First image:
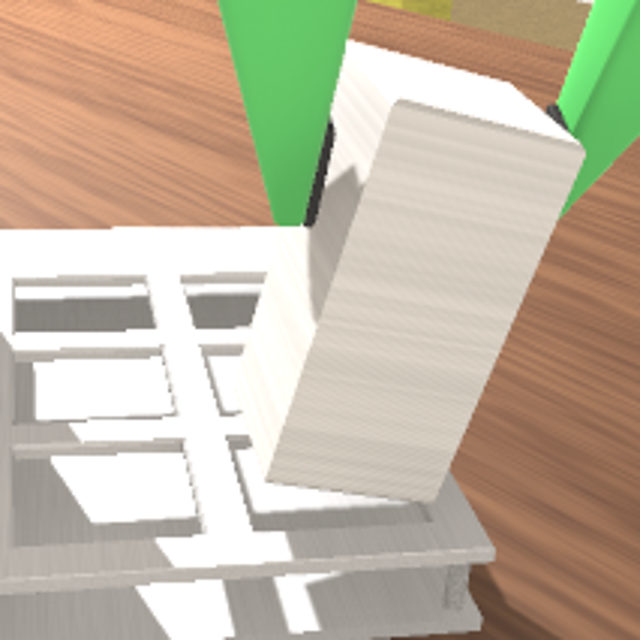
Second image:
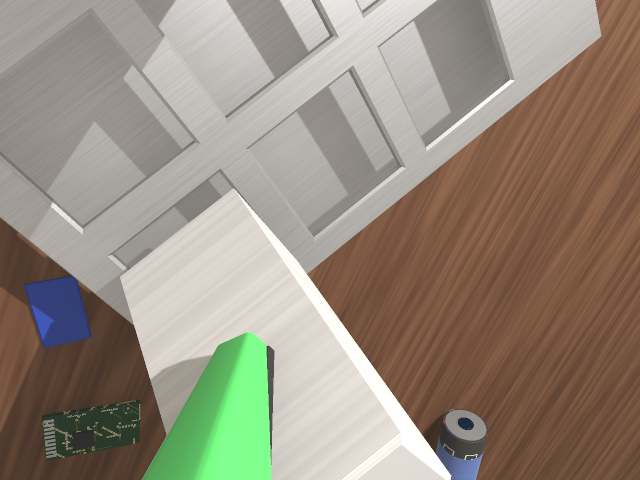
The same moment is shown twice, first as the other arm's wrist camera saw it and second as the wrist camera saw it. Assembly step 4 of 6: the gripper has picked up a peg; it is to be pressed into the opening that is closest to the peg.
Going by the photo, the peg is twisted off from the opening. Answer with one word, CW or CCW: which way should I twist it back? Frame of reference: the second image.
CW

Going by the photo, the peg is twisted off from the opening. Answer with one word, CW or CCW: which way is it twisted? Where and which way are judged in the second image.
CCW

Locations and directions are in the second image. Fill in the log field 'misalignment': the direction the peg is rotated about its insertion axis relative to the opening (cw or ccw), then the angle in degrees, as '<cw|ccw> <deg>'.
ccw 2

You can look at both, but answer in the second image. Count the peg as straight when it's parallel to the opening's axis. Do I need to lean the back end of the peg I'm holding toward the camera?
Yes.

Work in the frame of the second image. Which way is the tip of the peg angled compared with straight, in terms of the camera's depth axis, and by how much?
Toward the camera, 13°

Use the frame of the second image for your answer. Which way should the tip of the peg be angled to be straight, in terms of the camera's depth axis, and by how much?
Away from the camera, 13°

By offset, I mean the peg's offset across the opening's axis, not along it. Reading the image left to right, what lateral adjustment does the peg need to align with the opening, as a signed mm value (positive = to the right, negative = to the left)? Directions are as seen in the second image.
-1.2 mm
